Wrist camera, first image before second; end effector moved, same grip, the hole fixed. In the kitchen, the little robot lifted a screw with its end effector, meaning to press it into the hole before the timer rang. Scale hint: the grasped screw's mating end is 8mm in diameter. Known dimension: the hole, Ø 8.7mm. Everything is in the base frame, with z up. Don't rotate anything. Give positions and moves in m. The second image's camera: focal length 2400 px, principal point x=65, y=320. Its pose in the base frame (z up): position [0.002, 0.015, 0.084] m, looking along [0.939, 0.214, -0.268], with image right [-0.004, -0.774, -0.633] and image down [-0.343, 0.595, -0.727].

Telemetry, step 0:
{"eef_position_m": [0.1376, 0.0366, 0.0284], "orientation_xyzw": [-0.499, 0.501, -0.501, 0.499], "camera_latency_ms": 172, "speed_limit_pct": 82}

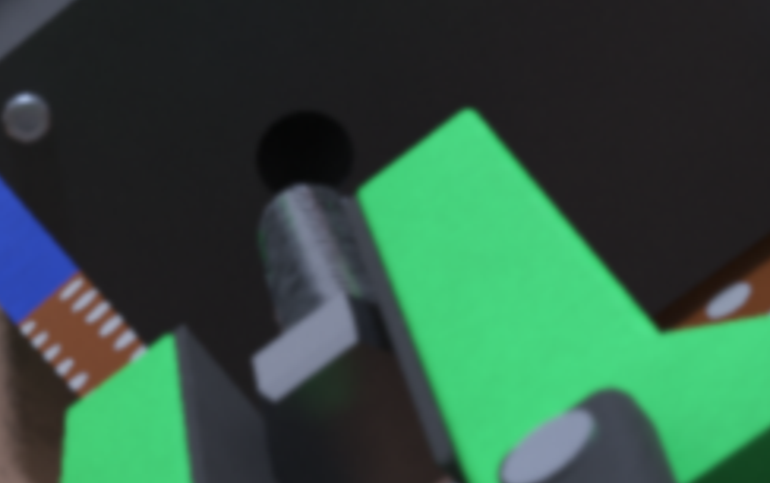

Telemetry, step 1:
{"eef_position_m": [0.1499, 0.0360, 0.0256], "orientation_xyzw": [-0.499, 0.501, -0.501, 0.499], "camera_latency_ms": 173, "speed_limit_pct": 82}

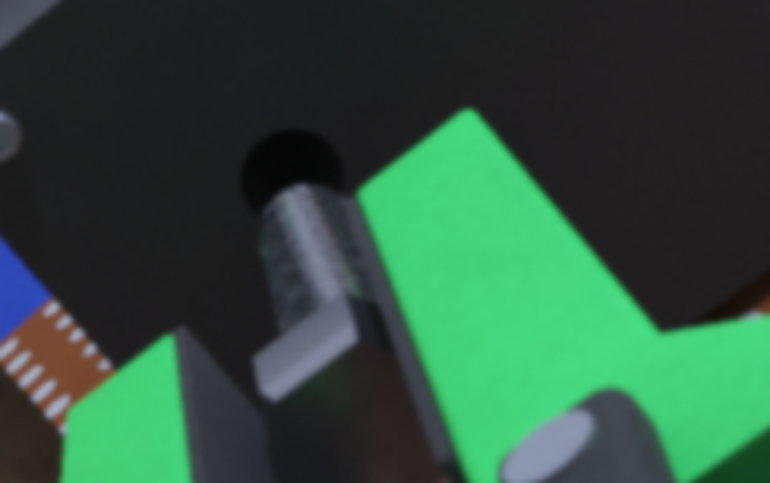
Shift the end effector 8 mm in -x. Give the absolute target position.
[0.1419, 0.0360, 0.0256]
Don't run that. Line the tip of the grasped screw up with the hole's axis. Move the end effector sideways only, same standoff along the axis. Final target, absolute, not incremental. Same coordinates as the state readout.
[0.1499, 0.0360, 0.0256]
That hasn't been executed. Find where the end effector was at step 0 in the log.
[0.1376, 0.0366, 0.0284]
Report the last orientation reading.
[-0.499, 0.501, -0.501, 0.499]
